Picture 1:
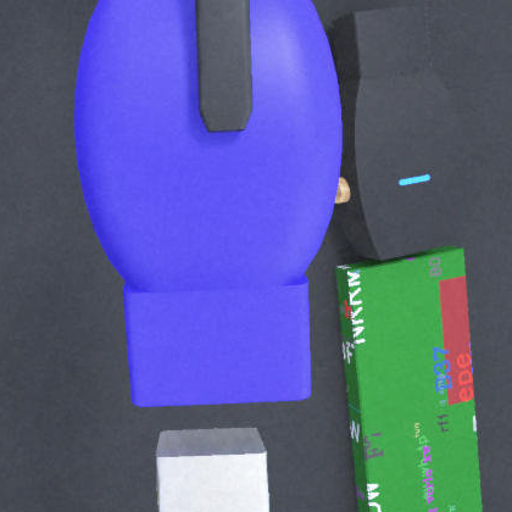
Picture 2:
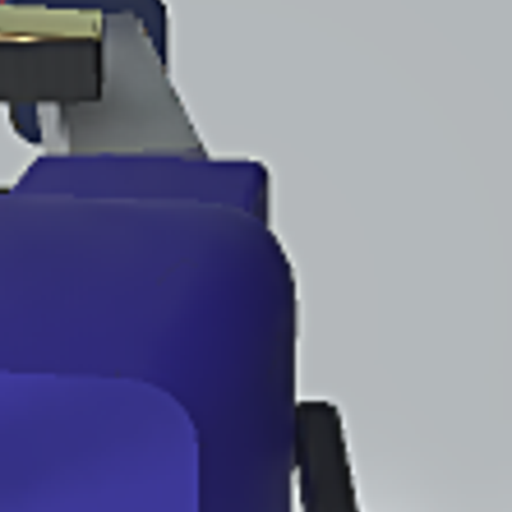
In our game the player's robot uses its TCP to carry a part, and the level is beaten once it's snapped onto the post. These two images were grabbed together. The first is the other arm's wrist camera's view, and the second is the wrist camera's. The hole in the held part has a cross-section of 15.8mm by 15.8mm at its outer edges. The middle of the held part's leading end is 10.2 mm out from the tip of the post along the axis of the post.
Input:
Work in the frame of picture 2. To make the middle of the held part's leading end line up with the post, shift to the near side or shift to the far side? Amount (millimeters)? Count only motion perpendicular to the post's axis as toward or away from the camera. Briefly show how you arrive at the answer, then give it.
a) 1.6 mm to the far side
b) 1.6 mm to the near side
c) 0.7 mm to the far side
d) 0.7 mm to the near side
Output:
Picture 2: leading end at (151, 269), post at (139, 220)
Picture 1: leading end at (217, 367), post at (209, 441)
Let g be the gap along the axis, d the offset away from picture 2's camera, and s the offset to the right in picture 2
s ≈ -0.4 mm
In picture 2 it looks 4.9 mm out along the axis: 0.33 g + 0.94 d = 4.9
In picture 1 it looks 9.9 mm out along the axis: 0.97 g + 0.07 d + 0.23 s = 9.9
Solving: g = 10.2 mm, d = 1.6 mm
So: b
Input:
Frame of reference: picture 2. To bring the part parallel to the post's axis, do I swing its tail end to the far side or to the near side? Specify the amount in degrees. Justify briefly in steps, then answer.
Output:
Leading end at (151, 269)
30 mm back along its center line: (92, 394)
If it were straight, that would be at (192, 396)
The difference has a component of 27.2 px to the near side
At about 11.21 px/mm, that's 27.2 / 11.21 = 2.4 mm
Its tail end leans asin(2.4 / 30) = 5° that way, so its leading end points to the far side
So: Far side, 5°
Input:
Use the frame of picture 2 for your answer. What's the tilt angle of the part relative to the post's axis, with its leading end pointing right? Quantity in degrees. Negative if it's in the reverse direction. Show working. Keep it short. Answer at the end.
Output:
Leading end at (151, 269)
30 mm back along its center line: (92, 394)
If it were straight, that would be at (192, 396)
The difference has a component of 94.9 px left
At about 12.35 px/mm, that's 94.9 / 12.35 = 7.7 mm
Its tail end leans asin(7.7 / 30) = 15° that way, so its leading end points right
So: 15
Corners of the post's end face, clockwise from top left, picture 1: (160, 430), (256, 427), (267, 453), (154, 457)
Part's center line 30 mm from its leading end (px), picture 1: (206, 157)
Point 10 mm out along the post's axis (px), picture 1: (205, 369)
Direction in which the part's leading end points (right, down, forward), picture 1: [0.06, 0.98, 0.18]
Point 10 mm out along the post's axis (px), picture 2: (150, 252)
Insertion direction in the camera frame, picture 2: [-0.14, -0.36, 0.92]
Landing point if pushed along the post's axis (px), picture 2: (140, 235)
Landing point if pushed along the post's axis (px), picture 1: (221, 440)
